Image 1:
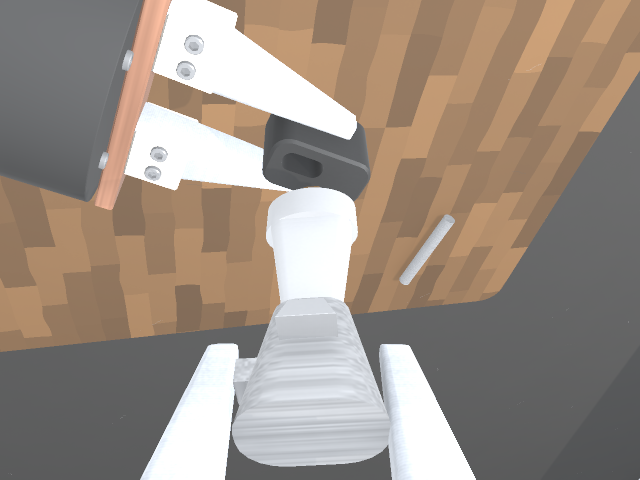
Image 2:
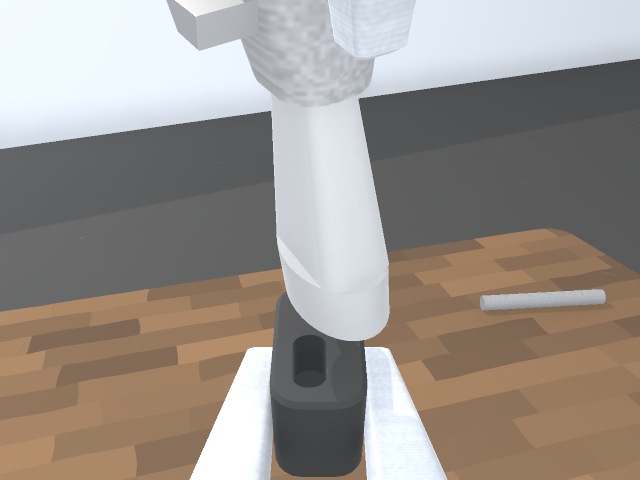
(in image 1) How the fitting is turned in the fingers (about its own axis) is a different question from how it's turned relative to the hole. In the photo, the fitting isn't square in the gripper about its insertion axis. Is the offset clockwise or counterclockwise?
Counterclockwise
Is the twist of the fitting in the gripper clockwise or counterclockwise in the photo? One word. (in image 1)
counterclockwise
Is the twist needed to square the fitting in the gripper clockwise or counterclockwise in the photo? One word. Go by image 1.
clockwise
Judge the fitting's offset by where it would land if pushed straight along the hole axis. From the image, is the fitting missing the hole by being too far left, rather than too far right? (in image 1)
No
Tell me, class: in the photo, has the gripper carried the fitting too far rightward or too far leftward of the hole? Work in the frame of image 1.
It has carried it too far rightward.
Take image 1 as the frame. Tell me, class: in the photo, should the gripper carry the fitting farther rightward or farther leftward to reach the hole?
It should carry it farther leftward.
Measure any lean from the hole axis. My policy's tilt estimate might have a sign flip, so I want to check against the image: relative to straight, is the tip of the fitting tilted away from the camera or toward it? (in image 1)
The tip is tilted away from the camera.
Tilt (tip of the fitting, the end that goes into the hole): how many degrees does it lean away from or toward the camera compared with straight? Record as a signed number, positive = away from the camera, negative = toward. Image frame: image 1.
6°
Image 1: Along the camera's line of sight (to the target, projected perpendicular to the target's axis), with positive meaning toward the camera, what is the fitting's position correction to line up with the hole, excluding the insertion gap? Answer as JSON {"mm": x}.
{"mm": 8}
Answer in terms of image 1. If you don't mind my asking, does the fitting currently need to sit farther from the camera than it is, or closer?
closer
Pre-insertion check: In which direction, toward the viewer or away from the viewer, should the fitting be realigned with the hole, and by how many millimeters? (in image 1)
Toward the viewer, 8 mm
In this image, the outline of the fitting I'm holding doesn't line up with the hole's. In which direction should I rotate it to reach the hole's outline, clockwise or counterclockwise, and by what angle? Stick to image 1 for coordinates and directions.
Clockwise, 29°.
